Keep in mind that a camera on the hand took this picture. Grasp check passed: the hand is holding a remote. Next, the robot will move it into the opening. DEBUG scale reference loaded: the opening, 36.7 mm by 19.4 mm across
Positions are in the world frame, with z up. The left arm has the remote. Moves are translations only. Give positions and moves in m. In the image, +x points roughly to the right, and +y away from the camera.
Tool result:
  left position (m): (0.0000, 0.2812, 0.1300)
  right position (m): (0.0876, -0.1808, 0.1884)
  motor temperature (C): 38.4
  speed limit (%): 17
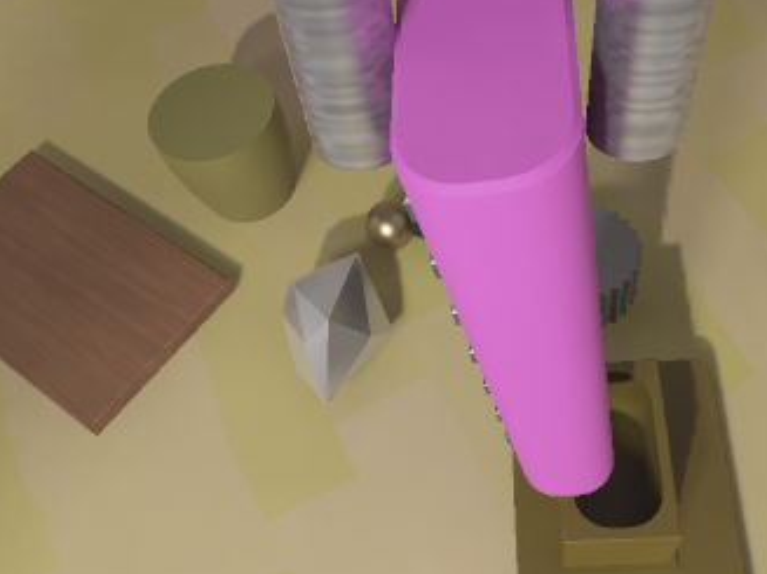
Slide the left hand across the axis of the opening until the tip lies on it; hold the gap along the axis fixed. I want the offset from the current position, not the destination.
(0.0108, -0.0028, 0.0000)
